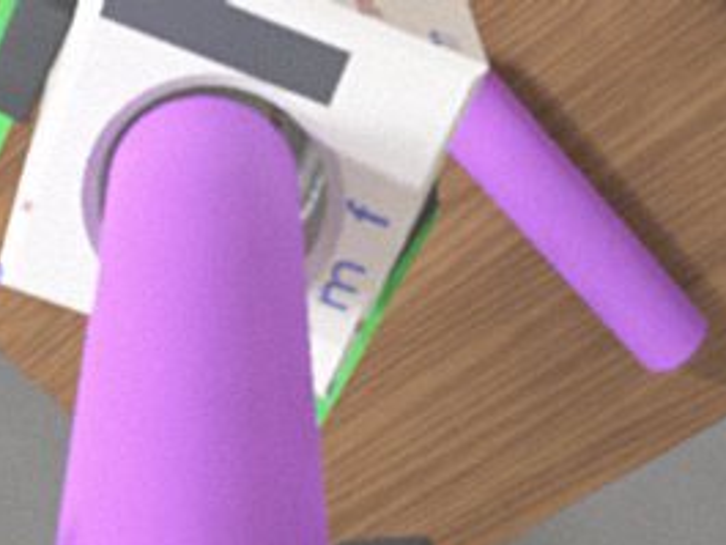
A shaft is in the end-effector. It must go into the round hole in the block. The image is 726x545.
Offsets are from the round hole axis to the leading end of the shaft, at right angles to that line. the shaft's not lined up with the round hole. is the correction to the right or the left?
to the right
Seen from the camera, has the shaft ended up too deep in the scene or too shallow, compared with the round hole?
Too shallow
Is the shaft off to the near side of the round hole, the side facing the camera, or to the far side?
near
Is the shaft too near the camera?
Yes
